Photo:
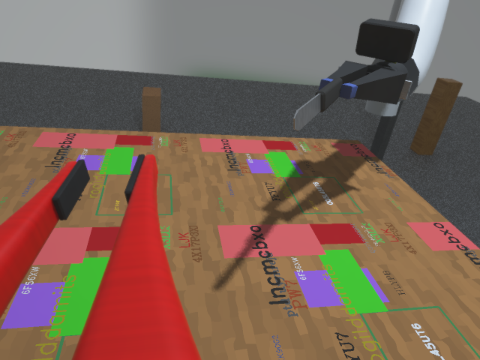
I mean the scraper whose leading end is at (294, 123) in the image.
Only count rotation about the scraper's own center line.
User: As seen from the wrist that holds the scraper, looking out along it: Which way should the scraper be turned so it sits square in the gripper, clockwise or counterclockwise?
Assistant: Counterclockwise

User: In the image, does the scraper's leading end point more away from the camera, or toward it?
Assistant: Toward

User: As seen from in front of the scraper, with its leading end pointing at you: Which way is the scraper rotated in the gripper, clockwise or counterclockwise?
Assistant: Counterclockwise

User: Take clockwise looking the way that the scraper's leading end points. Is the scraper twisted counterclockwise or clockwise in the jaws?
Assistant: Clockwise
